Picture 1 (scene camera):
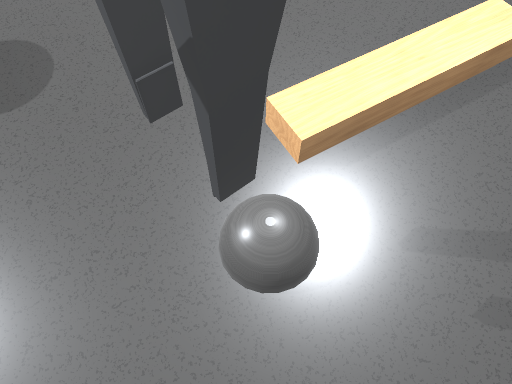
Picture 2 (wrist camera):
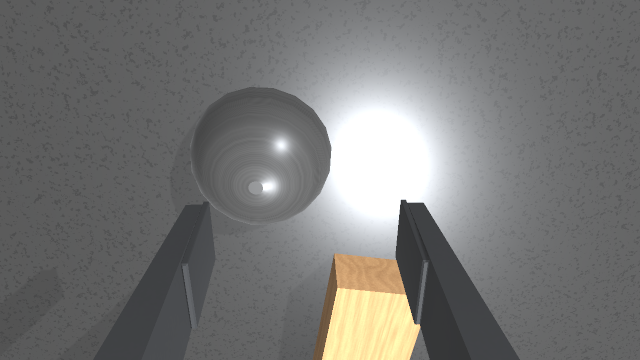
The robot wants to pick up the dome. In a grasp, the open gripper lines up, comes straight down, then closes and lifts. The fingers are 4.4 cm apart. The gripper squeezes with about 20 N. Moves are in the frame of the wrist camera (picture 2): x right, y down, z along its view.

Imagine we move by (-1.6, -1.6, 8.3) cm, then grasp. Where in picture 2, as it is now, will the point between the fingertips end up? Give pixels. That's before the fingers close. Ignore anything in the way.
(272, 169)

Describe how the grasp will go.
A finger hits the dome on the way in.

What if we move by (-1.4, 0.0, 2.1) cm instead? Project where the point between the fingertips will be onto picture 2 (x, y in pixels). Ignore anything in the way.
(258, 221)

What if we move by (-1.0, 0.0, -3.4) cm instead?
(242, 250)

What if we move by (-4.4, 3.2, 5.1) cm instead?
(183, 308)

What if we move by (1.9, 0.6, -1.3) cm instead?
(393, 263)

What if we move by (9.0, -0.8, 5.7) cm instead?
(562, 191)

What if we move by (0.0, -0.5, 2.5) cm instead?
(308, 203)

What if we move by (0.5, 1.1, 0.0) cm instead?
(328, 276)
